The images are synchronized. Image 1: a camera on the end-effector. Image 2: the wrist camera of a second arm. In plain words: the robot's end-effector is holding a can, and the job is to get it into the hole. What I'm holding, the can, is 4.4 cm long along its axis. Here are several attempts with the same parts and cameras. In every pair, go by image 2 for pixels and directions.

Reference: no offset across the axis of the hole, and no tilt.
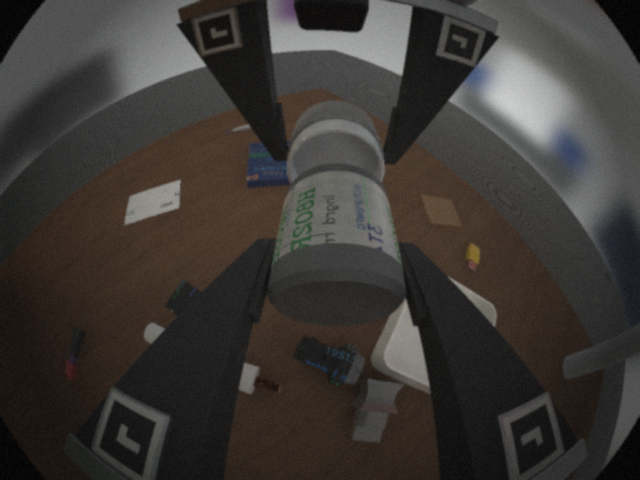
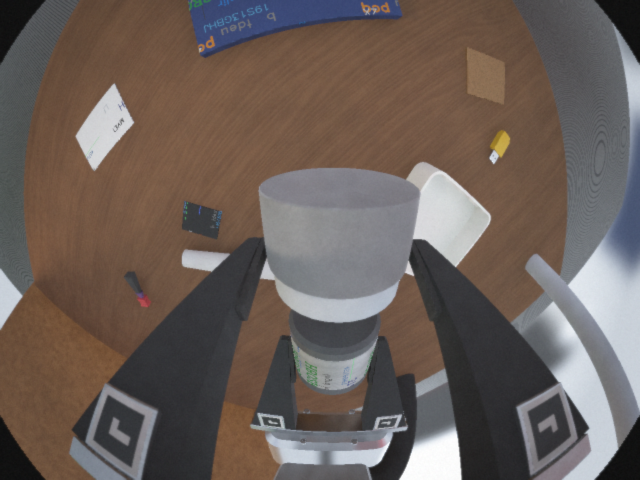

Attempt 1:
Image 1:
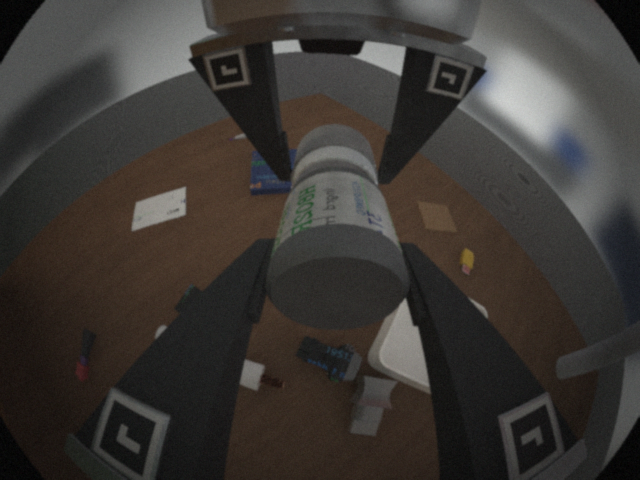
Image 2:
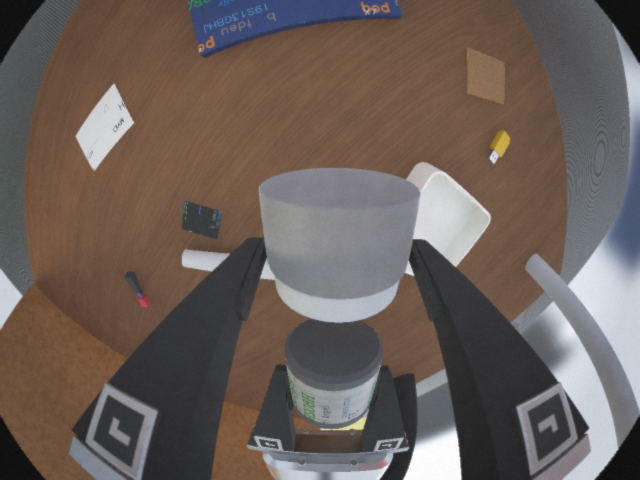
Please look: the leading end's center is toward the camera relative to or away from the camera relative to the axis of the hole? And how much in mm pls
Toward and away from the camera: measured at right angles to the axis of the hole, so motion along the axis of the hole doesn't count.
toward, 12.5 mm
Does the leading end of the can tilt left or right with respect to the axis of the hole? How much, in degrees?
left, 1 degree
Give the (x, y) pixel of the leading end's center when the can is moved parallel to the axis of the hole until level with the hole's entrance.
(336, 299)
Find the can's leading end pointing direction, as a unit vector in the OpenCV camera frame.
[-0.01, -0.95, -0.31]

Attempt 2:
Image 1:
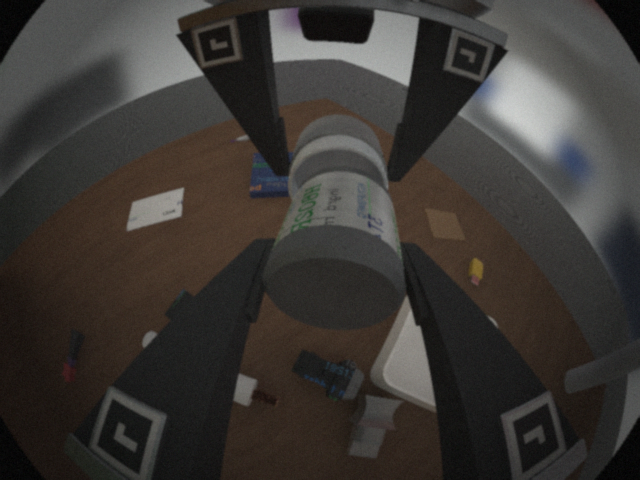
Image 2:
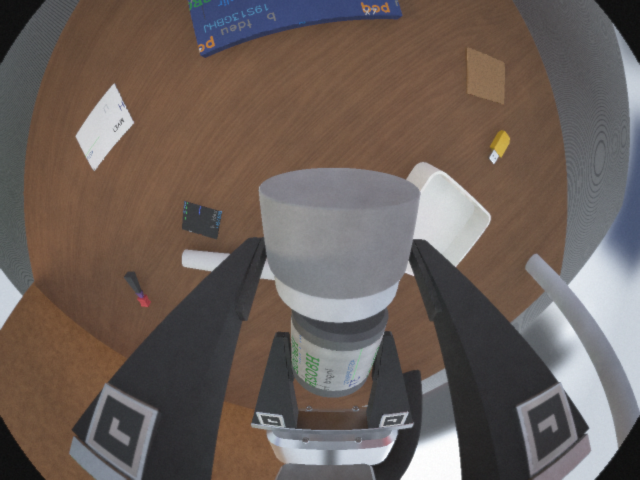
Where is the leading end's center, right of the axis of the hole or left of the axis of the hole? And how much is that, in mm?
right, 2.3 mm
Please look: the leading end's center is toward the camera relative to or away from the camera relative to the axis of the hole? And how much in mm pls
toward, 0.7 mm
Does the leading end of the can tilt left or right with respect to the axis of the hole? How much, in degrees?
right, 4 degrees
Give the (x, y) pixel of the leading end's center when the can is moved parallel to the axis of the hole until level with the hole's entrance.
(342, 278)
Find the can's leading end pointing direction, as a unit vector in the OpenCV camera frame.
[0.07, -0.93, -0.37]
